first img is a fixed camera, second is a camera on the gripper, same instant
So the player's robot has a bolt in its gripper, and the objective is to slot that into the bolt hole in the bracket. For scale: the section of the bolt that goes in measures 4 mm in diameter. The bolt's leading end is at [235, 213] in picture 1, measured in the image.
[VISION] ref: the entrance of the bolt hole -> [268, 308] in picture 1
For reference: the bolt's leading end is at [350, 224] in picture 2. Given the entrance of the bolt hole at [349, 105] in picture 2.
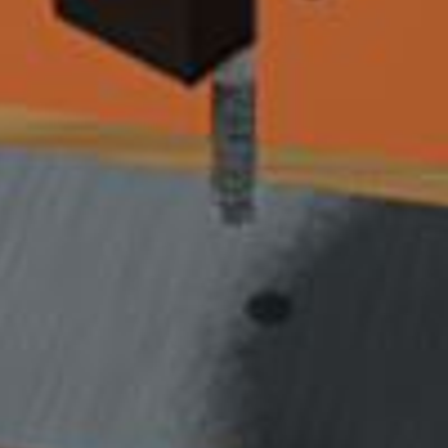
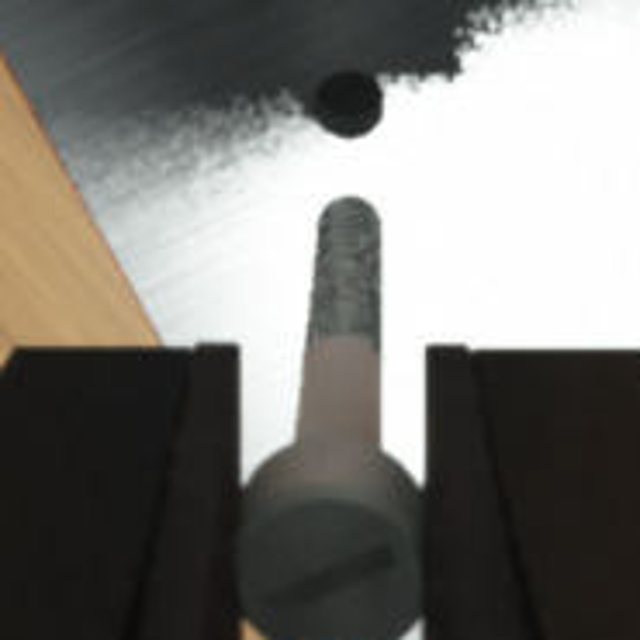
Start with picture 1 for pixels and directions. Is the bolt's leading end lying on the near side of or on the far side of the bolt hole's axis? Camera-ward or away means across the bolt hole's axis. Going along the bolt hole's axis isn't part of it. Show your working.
Picture 1: leading end at [235, 213], bolt hole at [268, 308]
Picture 2: leading end at [350, 224], bolt hole at [349, 105]
Let g be the gap along the axis, d the offset away from picture 1's camera, and s the offset to the right in picture 1
s ≈ -3.0 mm
In picture 1 it looks 8.6 mm out along the axis: 0.75 g + 0.67 d = 8.6
In picture 2 it looks 0.0 mm across the axis (right is positive): -0.77 d - 0.63 s = 0.0
Solving: g = 9.3 mm, d = 2.5 mm
Answer: Far side
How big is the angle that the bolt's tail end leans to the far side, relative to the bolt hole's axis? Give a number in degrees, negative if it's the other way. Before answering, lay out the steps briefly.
If it were straight, the bolt would be seen about 50° from end-on
It's seen about 52° from end-on
Its tail end leans 52 - 50 = 2° to the far side, so its leading end points to the near side
Answer: +2
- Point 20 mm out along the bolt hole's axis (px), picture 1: [268, 139]
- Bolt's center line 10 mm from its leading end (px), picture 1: [233, 124]
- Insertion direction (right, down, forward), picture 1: [0.03, 0.74, 0.67]
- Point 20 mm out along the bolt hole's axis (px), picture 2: [350, 236]
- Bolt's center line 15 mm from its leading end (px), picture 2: [342, 365]
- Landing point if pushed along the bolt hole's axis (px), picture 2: [349, 164]
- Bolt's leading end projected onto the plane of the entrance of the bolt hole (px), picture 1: [236, 291]
